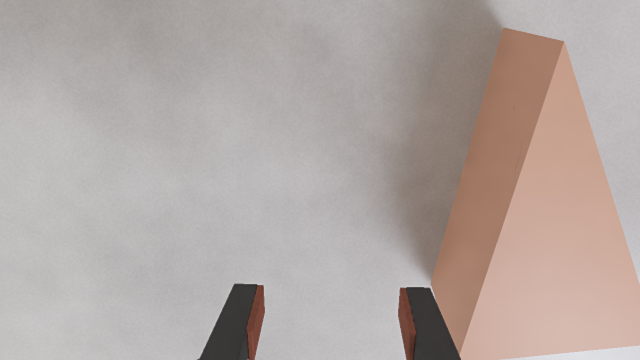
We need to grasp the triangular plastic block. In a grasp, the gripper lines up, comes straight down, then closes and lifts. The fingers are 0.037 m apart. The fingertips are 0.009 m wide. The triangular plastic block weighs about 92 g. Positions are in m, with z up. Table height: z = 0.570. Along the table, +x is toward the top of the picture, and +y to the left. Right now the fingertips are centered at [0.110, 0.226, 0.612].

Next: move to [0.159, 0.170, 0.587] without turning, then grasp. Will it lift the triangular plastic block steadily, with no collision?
Yes

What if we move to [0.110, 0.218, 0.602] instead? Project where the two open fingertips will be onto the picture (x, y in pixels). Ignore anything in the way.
[296, 277] and [421, 279]

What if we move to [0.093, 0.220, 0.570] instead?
[299, 268] and [399, 270]

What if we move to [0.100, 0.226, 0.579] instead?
[278, 264] and [385, 266]

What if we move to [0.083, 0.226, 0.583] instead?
[279, 310] and [383, 312]
